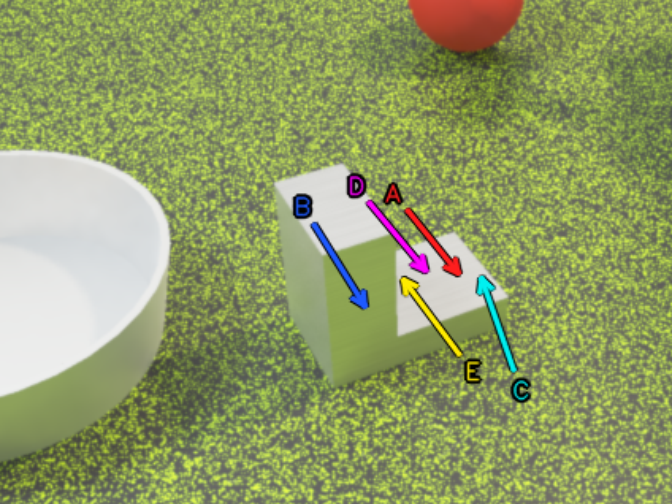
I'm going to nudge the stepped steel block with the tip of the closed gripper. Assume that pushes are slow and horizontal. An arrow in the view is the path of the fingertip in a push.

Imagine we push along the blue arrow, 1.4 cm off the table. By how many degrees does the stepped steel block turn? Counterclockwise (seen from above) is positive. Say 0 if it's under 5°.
0
